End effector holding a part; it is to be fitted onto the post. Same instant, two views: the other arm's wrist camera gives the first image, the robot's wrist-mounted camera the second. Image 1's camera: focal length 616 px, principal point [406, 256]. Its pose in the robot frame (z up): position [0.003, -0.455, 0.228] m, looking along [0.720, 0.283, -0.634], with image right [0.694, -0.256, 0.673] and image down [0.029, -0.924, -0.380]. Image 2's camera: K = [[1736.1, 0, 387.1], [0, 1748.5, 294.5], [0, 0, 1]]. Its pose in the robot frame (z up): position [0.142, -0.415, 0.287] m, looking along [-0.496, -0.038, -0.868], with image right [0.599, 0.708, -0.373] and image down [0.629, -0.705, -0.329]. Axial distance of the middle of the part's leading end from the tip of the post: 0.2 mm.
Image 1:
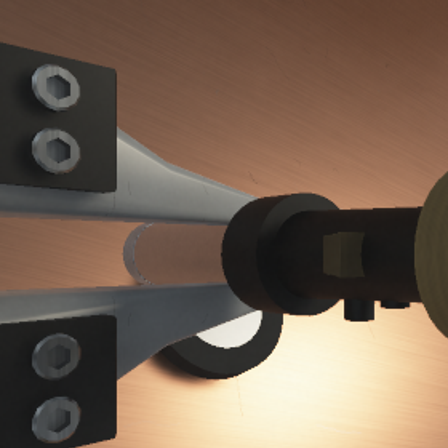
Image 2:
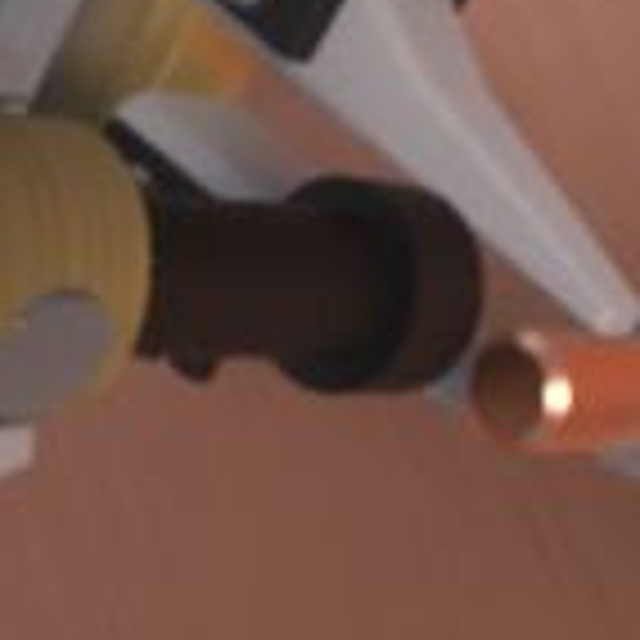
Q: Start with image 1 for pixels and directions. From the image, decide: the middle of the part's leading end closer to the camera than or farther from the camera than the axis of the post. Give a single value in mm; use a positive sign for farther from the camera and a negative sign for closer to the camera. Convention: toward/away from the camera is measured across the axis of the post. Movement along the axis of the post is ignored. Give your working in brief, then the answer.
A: Image 1: leading end at [272, 254], post at [340, 254]
Image 2: leading end at [401, 288], post at [507, 391]
Let g be the gap along the axis, d the offset away from image 1's camera, and s the offset downward in image 1
s ≈ 0.1 mm
In image 1 it looks -11.4 mm out along the axis: 0.64 g + 0.77 d = -11.4
In image 2 it looks 9.7 mm out along the axis: 0.56 g - 0.63 d + 0.53 s = 9.7
Solving: g = 0.3 mm, d = -15.1 mm
Answer: -15.1
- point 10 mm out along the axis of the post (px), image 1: [377, 254]
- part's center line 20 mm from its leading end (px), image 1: [350, 254]
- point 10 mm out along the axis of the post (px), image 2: [440, 392]
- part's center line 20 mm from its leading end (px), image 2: [256, 280]
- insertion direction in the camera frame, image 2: [0.62, 0.03, 0.79]
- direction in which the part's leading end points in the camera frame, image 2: [0.62, 0.03, 0.79]
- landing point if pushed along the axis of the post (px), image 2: [402, 288]
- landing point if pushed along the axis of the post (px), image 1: [272, 254]
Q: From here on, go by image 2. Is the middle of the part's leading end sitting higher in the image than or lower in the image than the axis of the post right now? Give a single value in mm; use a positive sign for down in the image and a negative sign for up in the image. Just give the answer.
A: -9.0
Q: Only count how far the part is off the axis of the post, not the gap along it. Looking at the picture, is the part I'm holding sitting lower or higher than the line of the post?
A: higher
